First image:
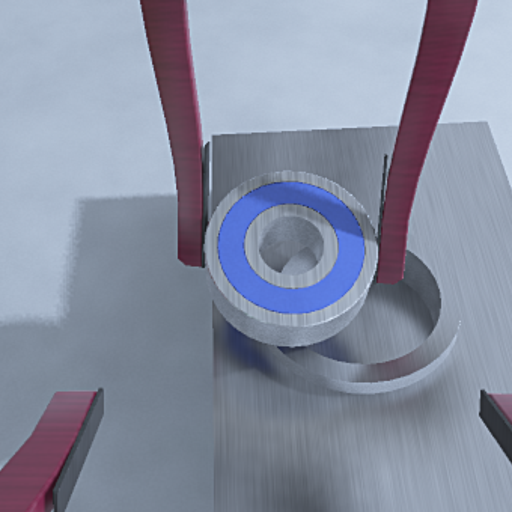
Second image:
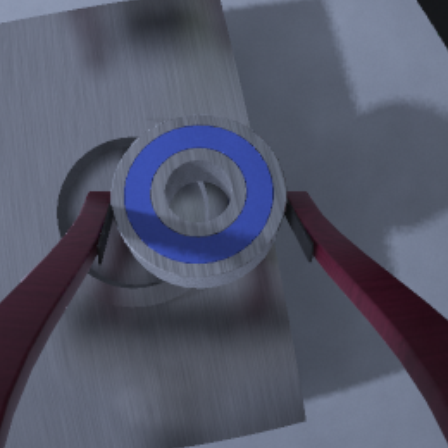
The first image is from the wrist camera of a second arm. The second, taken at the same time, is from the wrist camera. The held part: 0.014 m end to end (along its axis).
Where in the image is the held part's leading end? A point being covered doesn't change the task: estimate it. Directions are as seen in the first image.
(287, 268)
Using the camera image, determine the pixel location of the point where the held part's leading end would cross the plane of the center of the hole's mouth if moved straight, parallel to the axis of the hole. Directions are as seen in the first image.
(288, 289)
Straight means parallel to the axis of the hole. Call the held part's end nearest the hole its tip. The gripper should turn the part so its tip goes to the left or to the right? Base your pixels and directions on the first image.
So the tip goes to the right.
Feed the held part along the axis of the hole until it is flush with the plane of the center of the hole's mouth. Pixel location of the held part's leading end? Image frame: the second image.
(198, 211)
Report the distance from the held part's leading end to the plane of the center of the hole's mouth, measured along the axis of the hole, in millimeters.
9.1
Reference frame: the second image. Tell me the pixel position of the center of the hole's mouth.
(132, 211)
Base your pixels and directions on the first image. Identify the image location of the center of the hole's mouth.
(357, 295)
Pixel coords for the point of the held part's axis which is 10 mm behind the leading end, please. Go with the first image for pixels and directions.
(290, 252)
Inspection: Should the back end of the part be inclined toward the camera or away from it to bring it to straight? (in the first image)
The back end should be inclined 15° away from the camera.
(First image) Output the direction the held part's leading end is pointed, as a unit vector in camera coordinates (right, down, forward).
[-0.01, 0.47, 0.88]
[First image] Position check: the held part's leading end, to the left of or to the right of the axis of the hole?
left
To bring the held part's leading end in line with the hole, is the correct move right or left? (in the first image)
right
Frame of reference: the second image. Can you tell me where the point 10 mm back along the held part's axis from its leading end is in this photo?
(199, 196)
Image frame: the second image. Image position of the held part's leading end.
(200, 209)
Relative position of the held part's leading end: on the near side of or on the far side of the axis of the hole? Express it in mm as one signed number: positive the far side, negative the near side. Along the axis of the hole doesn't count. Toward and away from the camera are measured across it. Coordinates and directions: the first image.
0.8
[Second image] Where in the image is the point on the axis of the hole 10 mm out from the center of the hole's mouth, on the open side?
(130, 209)
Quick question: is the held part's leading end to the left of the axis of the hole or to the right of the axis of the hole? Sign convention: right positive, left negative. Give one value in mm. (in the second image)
19.4
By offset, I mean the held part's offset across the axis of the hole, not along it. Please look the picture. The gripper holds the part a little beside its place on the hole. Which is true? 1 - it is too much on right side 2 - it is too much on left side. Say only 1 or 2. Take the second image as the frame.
1
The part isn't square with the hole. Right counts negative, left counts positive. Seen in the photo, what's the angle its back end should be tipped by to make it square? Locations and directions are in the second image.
-5°
